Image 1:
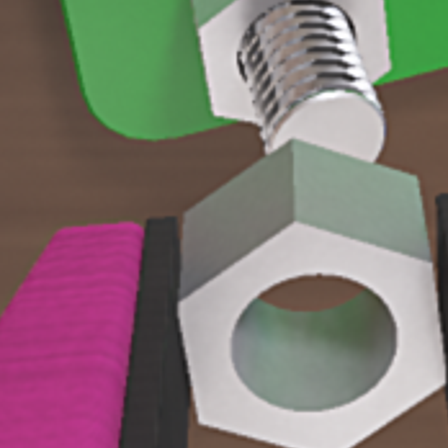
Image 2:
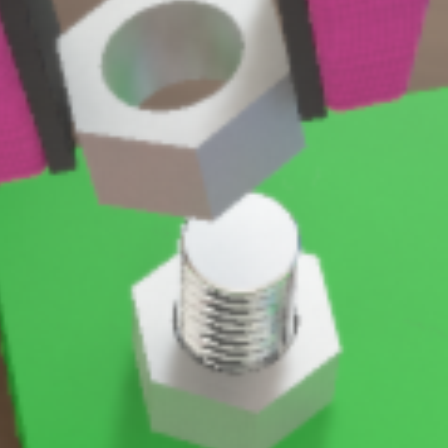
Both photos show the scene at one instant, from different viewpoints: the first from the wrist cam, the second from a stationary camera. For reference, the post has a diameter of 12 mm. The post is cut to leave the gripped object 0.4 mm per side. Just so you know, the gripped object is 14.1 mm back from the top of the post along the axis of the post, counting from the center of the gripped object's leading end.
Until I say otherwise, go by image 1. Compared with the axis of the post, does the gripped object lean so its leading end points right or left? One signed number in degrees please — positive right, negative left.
9
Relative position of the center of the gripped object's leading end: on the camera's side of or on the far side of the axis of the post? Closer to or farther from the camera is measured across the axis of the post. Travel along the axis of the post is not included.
Camera's side
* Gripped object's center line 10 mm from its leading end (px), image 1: (314,342)
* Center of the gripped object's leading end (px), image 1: (309,248)
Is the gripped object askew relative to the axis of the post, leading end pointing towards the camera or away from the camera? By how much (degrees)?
Away, 8°
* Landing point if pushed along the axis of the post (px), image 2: (187,221)
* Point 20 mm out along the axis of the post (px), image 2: (250,111)
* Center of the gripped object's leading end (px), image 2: (191,132)
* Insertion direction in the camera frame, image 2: [0.05, 0.42, 0.91]
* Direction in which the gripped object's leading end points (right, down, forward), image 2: [0.23, 0.49, 0.84]
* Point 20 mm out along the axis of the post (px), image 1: (385,317)
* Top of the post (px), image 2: (241,239)
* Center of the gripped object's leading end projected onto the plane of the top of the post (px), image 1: (277,131)
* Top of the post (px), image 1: (328,144)
